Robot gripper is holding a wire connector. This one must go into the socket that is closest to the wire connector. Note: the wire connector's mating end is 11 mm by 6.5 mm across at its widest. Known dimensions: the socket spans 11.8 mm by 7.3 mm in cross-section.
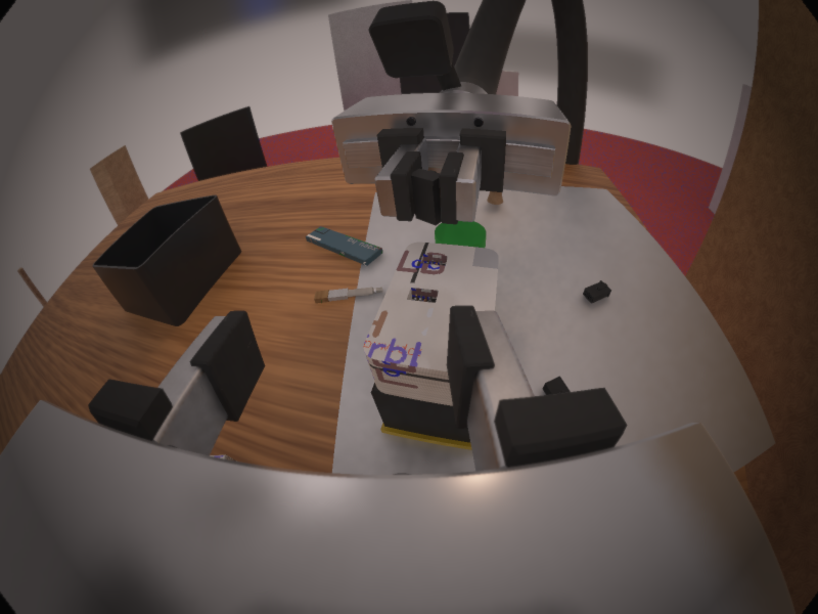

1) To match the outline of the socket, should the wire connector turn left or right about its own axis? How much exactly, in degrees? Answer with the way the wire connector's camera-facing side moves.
Right, 28°
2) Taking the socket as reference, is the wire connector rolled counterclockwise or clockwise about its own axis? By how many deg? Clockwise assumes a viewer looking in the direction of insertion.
Clockwise, 28°
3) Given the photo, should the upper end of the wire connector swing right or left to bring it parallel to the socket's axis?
Right
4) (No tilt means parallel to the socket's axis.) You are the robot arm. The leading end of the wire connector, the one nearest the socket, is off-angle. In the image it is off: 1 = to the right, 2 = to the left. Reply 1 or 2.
1
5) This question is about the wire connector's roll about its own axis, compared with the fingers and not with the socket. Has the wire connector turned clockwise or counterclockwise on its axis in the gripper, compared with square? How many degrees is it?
Clockwise, 28°
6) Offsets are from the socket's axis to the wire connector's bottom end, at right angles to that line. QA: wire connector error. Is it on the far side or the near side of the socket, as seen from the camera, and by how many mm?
Far side, 2.1 mm
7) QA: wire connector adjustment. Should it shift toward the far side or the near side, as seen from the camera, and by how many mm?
Near side, 2.1 mm
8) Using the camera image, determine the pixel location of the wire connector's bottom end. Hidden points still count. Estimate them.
[430, 219]
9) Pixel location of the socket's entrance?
[434, 259]
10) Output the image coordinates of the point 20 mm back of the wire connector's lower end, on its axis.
[426, 176]
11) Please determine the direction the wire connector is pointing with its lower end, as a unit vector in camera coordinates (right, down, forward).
[0.13, 0.66, 0.74]
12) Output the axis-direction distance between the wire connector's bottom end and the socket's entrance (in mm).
20.2 mm
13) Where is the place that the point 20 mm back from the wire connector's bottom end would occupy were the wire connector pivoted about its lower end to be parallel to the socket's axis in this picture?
[427, 175]
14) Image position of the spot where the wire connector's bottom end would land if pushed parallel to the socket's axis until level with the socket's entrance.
[432, 256]
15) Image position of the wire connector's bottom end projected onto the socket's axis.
[432, 221]
